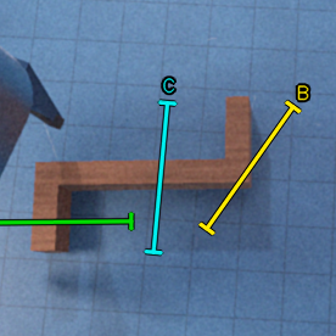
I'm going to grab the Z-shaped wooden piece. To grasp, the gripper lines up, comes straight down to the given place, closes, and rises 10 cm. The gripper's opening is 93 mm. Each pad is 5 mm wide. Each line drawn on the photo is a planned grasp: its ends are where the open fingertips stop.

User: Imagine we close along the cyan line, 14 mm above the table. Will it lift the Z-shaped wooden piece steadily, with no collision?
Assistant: Yes.
